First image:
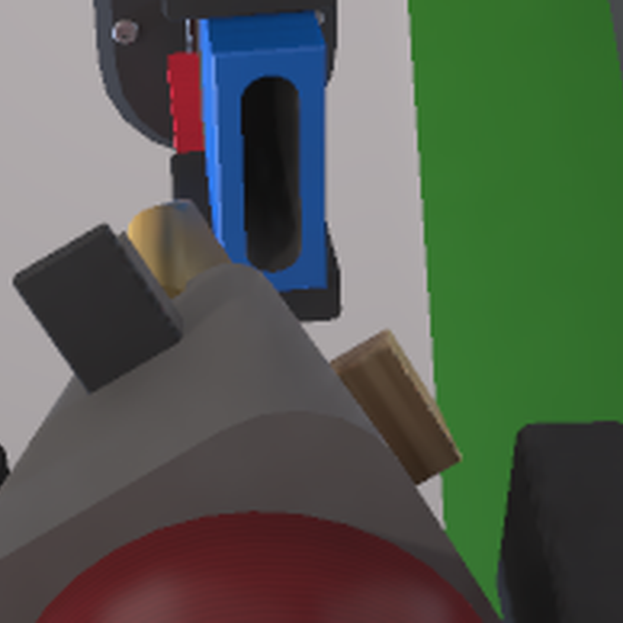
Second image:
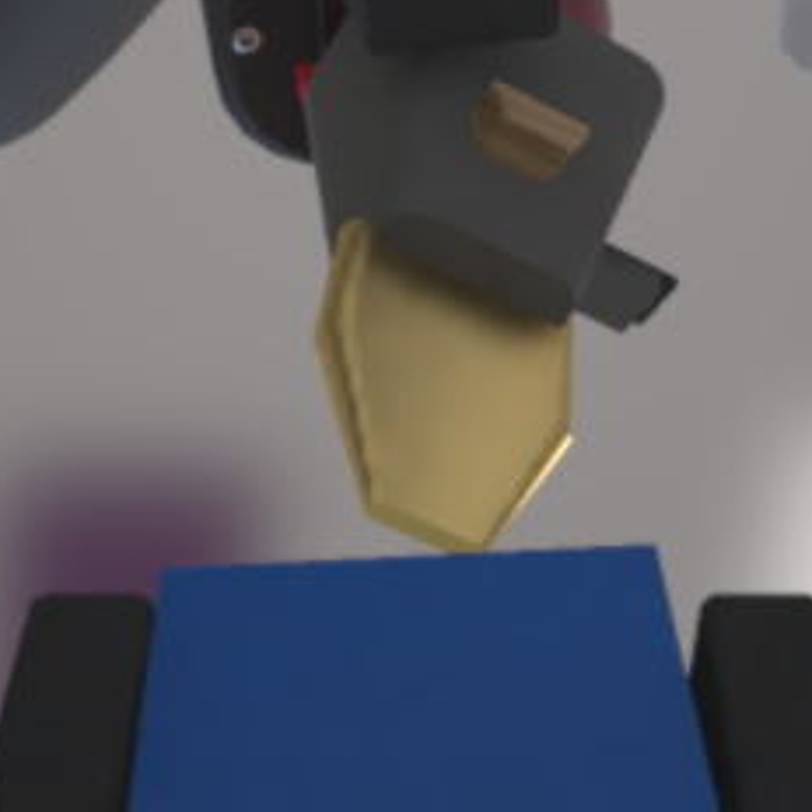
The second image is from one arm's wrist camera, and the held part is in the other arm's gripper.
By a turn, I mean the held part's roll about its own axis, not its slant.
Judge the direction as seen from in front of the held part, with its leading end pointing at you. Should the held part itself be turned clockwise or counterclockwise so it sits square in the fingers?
Counterclockwise
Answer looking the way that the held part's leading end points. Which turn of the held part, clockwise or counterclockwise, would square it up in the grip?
Clockwise
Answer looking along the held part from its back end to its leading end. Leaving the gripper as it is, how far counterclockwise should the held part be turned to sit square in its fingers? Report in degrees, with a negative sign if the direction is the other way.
-28
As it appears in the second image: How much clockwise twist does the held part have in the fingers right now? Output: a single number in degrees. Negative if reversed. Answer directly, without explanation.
28
